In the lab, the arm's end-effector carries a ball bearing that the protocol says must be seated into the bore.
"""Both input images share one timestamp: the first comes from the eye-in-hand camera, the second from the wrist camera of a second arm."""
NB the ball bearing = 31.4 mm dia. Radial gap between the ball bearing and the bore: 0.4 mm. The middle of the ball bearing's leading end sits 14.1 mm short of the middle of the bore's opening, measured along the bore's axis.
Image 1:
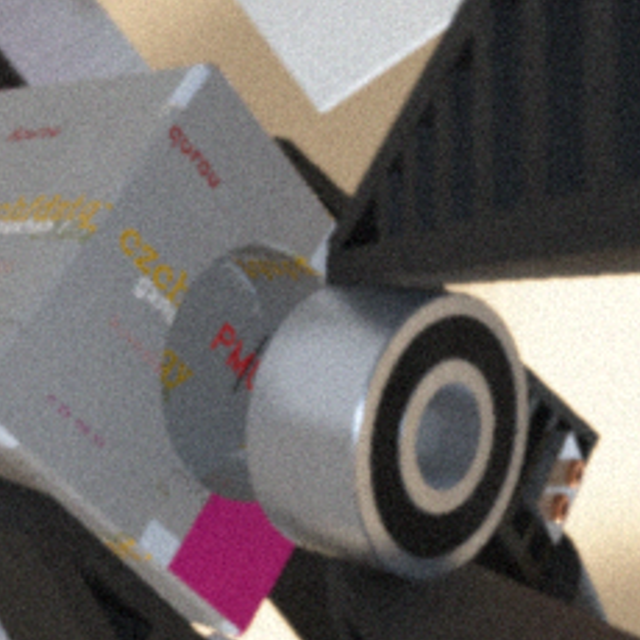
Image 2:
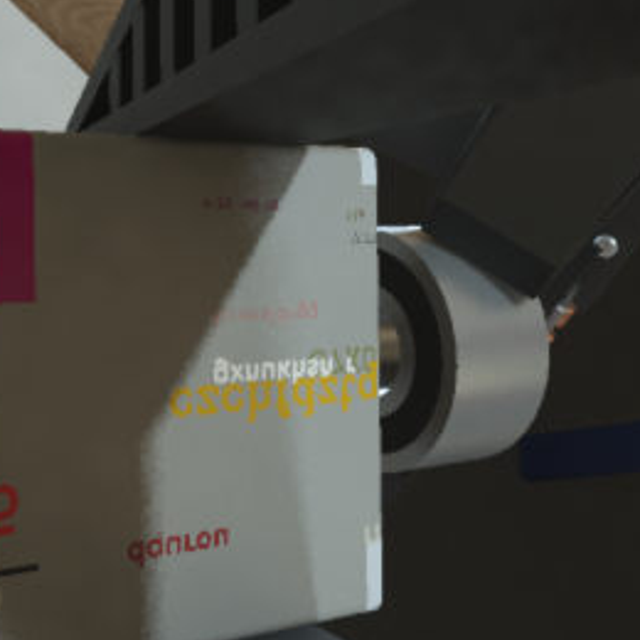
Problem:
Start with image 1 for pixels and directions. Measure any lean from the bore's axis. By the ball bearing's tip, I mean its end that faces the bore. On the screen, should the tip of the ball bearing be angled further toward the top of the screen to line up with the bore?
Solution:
No
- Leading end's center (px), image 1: (344, 415)
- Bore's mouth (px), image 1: (262, 372)
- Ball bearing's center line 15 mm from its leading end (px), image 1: (447, 436)
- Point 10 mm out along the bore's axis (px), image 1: (320, 379)
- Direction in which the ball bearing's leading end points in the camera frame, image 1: [-0.76, -0.09, 0.65]
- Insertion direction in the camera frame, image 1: [-0.75, -0.04, 0.66]
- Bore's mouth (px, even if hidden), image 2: (270, 379)
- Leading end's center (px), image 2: (368, 349)
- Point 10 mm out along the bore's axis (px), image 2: (332, 374)
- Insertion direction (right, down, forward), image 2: [-0.87, 0.01, -0.49]
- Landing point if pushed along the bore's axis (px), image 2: (281, 355)
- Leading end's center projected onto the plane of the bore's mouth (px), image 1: (259, 403)
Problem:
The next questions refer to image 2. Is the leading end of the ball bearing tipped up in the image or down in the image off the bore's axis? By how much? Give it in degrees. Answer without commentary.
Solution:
Down, 1°
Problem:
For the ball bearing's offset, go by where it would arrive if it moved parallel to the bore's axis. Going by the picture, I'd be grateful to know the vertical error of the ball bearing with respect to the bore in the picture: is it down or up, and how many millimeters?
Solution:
Up, 3 mm
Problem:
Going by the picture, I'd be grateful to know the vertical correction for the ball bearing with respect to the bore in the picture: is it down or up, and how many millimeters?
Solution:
Down, 3 mm
